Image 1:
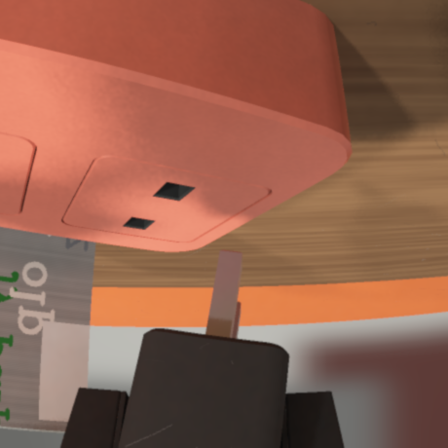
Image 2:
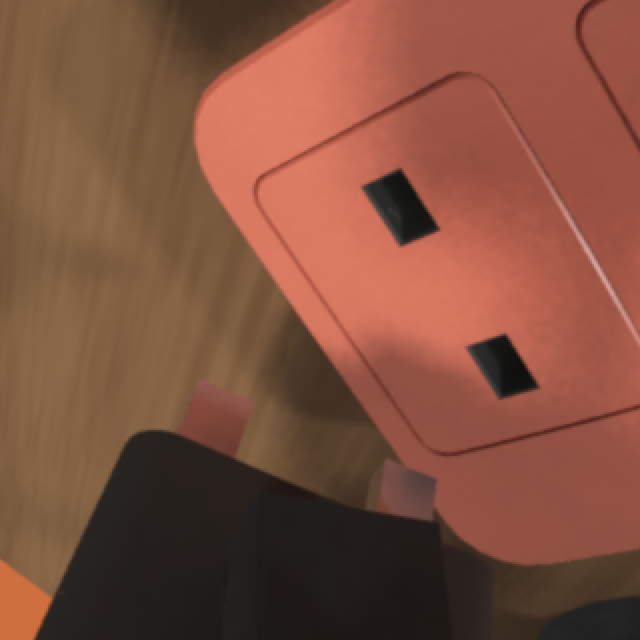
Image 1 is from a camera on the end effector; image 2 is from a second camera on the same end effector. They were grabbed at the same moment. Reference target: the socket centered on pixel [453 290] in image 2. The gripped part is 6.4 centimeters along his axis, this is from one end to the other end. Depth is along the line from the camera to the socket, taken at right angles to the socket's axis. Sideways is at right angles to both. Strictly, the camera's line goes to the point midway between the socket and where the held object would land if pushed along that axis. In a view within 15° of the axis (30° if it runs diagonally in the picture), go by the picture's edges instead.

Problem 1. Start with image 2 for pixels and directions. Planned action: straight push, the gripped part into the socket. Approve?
No. Swing the gripped part's back end 15° left and 8° to the far side, pivoting on its tip. Twist it 30° clockwise, as seen from its back end. Shift the gripped part 3.3 mm right and 16.2 mm to the near side. Then slide it straight in.
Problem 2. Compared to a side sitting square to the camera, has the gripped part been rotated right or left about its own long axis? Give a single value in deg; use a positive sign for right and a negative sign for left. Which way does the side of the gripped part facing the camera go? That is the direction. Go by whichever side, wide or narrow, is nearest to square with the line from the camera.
13
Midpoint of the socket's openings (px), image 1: (154, 209)
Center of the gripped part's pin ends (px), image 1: (232, 284)
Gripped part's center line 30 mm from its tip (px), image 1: (208, 430)
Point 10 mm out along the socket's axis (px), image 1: (151, 255)
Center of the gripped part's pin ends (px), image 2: (314, 439)
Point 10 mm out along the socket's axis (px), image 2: (419, 342)
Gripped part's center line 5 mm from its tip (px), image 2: (306, 471)
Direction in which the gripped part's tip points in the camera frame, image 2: [0.17, -0.46, 0.87]
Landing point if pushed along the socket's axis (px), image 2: (371, 360)
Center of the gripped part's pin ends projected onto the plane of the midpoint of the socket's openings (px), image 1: (231, 214)
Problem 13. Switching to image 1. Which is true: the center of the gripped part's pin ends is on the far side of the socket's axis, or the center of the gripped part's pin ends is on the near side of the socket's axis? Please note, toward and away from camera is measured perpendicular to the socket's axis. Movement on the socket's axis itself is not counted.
Far side
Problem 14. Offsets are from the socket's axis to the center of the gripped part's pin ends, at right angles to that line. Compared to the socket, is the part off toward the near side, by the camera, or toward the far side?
Toward the far side, 1.7 mm.
